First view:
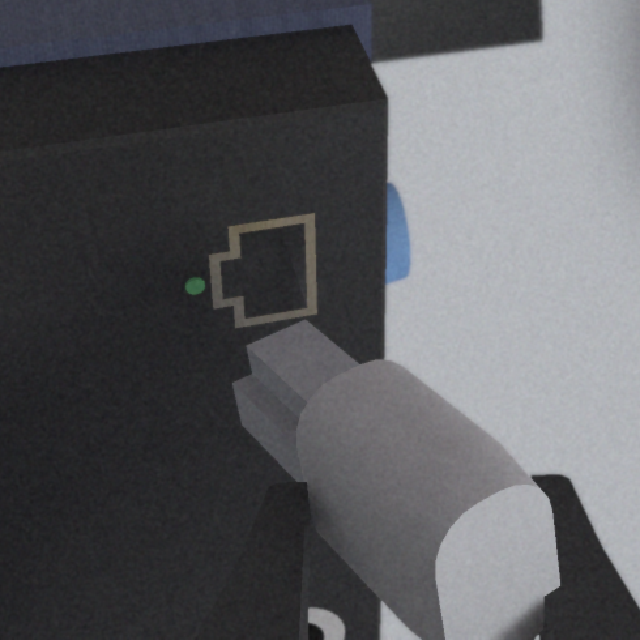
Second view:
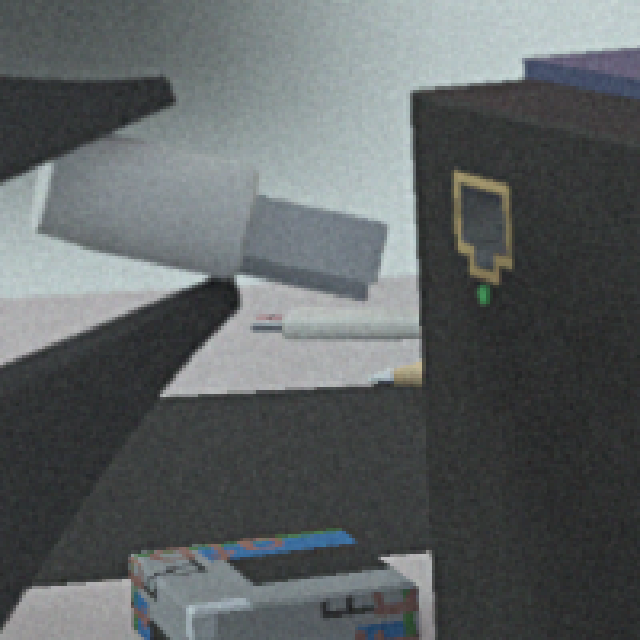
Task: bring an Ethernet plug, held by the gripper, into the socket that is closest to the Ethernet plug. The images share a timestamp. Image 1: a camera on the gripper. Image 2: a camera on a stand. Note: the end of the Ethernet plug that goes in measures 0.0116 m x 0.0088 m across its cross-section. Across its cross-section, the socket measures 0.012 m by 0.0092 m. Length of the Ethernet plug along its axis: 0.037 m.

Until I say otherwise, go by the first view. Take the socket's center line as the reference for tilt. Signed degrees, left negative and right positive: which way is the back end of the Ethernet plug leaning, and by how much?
+19°
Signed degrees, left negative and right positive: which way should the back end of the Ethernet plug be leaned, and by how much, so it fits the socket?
-19°
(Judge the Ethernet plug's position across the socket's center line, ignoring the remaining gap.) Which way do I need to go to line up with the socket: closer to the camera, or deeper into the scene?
Closer to the camera.
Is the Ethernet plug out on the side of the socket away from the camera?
Yes
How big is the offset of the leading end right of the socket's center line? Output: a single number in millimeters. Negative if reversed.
-2
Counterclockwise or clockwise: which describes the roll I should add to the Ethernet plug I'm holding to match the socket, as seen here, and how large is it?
Clockwise, 4°.
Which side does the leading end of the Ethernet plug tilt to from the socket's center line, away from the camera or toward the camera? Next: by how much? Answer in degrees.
Away, 10°
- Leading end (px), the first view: (285, 380)
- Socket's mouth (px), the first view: (274, 271)
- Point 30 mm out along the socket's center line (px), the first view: (340, 479)
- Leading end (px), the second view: (373, 251)
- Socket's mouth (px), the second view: (482, 219)
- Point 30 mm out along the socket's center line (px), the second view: (228, 247)
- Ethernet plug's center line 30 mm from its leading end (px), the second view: (105, 192)
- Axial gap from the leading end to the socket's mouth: 14 mm
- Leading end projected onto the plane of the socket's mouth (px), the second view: (491, 238)
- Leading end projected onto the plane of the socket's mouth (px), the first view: (258, 289)
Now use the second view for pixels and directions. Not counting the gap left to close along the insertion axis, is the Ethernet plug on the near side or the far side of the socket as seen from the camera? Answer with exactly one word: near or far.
near
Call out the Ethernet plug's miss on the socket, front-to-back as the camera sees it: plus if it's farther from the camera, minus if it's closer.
-2 mm
